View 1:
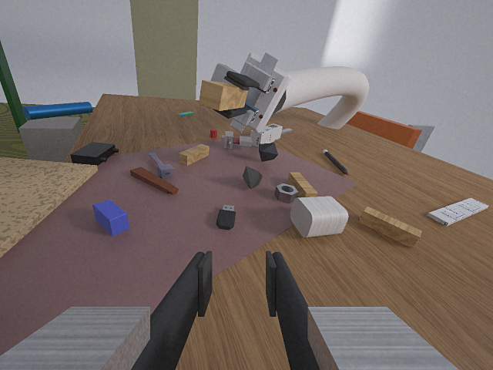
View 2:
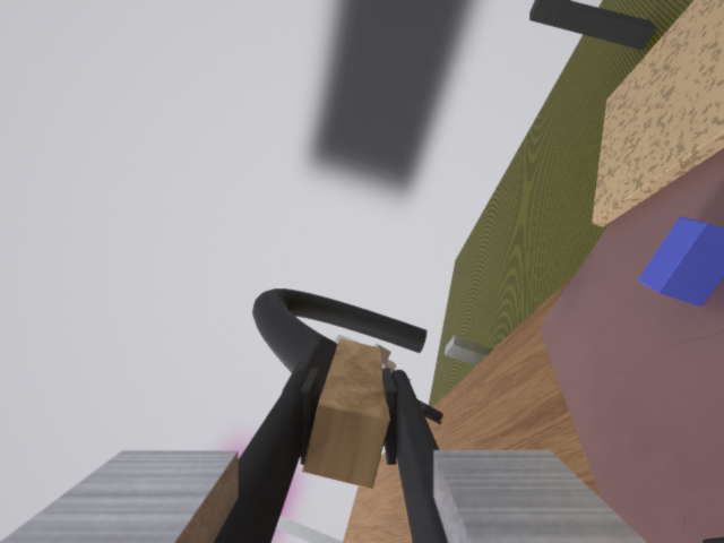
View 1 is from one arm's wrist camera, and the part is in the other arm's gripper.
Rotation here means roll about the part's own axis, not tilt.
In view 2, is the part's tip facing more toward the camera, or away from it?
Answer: away
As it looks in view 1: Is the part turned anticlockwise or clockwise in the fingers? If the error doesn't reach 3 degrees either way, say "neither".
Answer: anticlockwise
